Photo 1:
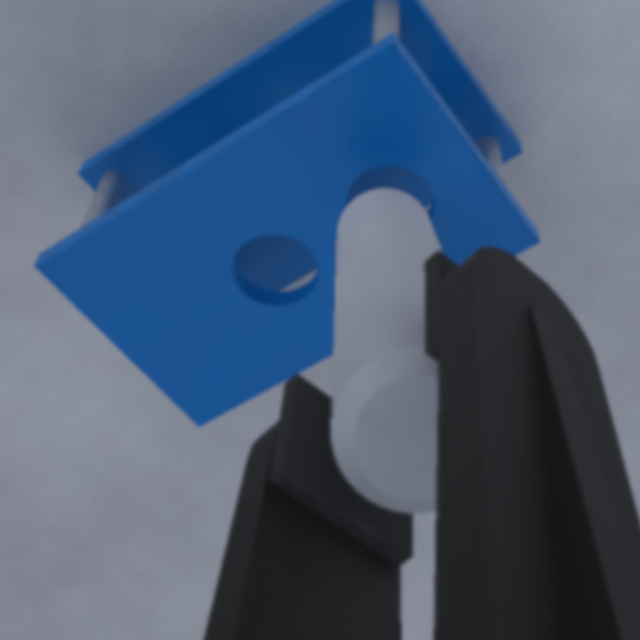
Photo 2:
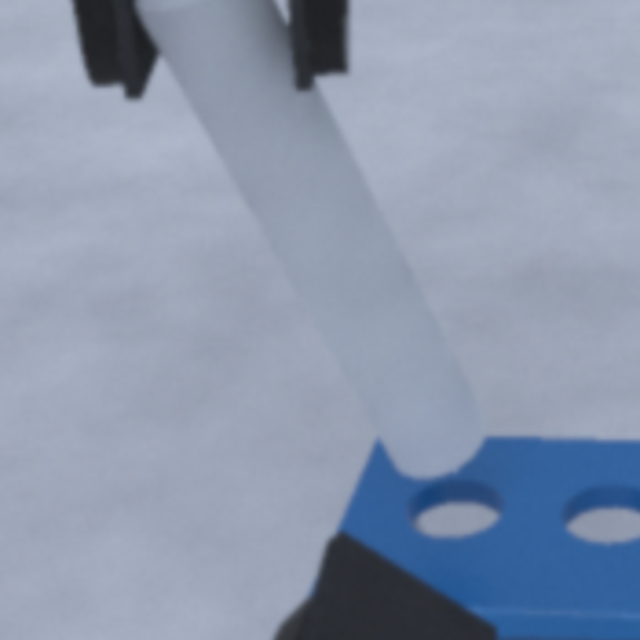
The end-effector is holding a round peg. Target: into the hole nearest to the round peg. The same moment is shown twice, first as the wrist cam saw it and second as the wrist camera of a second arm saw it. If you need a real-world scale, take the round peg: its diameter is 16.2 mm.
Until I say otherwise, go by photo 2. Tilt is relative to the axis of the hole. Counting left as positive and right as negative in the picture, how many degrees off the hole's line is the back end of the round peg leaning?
17°
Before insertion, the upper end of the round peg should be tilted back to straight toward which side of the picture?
Right
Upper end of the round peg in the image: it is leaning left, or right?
left
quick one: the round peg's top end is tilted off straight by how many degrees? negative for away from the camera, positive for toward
+13°
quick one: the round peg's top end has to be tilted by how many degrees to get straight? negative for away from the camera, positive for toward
-13°
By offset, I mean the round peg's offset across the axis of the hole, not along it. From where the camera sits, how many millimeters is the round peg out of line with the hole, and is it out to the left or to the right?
1 mm, to the left
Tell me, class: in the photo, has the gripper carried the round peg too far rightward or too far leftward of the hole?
It has carried it too far leftward.
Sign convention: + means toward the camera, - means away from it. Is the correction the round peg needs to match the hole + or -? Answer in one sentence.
The correction is -.
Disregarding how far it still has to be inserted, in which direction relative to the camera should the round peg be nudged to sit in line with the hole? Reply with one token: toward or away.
away
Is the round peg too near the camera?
Yes
